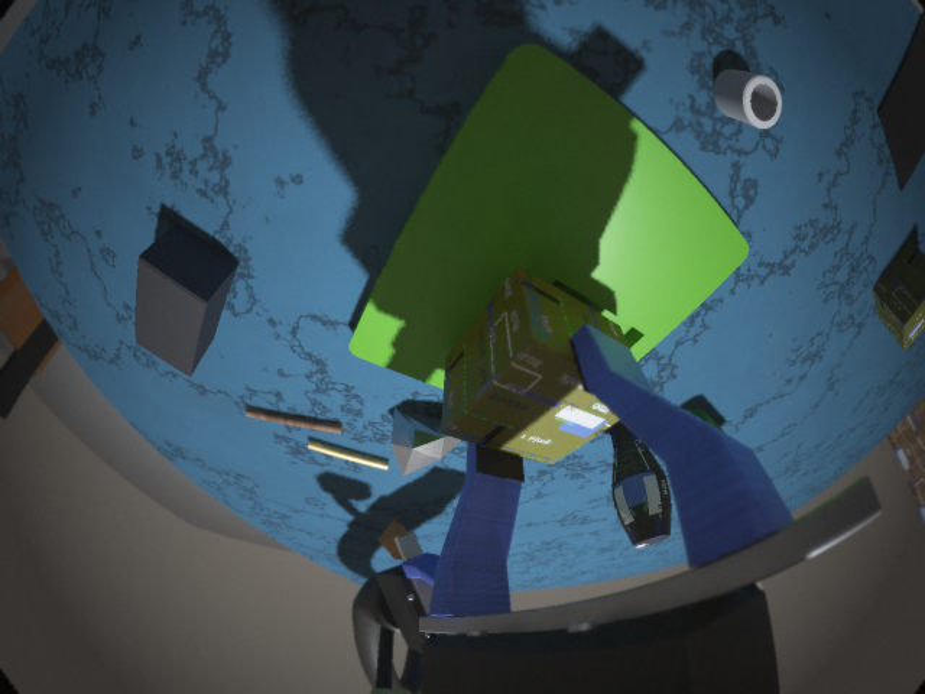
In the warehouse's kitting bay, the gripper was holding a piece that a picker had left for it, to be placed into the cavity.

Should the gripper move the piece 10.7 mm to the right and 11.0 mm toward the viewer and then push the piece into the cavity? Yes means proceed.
No. That move goes the wrong way. Shift the piece 10.7 mm to the right and 11.0 mm away from the viewer. Then push it straight in.

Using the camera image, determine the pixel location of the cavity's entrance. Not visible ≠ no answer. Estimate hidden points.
(563, 350)

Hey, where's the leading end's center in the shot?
(532, 340)

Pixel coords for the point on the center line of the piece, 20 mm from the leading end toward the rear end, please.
(540, 383)

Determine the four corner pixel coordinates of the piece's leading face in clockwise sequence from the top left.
(518, 267), (616, 324), (541, 393), (448, 356)

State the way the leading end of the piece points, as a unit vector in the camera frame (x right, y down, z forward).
[0.00, -0.69, 0.72]

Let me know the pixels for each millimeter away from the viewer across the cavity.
1.8

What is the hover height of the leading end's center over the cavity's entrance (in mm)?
1.8

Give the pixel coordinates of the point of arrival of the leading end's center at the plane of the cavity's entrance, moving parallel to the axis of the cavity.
(531, 337)

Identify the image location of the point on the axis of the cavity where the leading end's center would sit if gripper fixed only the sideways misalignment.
(564, 354)
